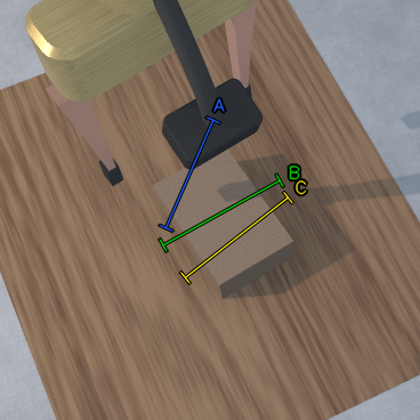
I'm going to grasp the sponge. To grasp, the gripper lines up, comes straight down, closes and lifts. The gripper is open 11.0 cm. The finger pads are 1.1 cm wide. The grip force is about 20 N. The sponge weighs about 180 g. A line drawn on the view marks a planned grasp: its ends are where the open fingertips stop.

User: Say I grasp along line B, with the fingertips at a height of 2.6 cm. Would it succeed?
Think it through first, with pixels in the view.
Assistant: Open fingertips: [163, 245] and [279, 180]
Way in: clear.
The fingers overlap it by 0.4 cm from their tips.
Width at the pads: 6.8 cm
Once gripped, the pads press on it head-on.
Weight: about 180 g
Center of mass: [223, 221], 0.3 cm horizontally from the middle of where it's gripped
The pads can hold that.
Answer: Yes
